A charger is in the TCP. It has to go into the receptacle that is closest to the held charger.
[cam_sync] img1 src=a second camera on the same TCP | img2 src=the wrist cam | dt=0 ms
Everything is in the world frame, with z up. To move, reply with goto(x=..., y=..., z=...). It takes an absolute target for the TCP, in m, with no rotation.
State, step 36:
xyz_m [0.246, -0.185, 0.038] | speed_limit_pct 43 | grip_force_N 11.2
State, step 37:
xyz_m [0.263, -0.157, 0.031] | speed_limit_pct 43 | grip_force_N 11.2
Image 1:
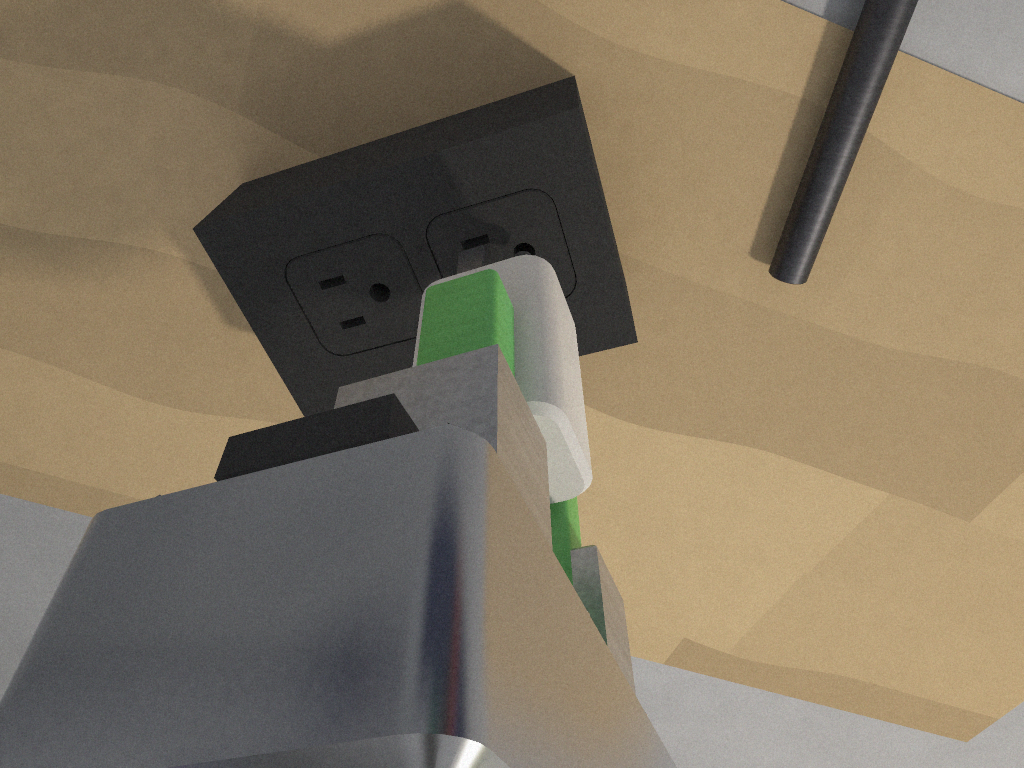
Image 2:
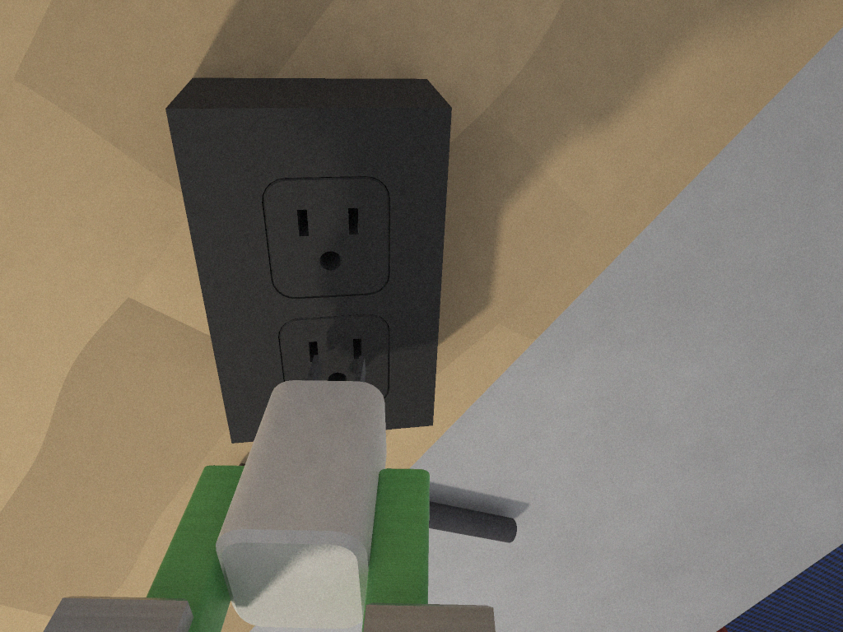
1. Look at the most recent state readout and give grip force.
11.2 N
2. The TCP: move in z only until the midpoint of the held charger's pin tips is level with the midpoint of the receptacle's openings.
goto(x=0.263, y=-0.157, z=0.025)
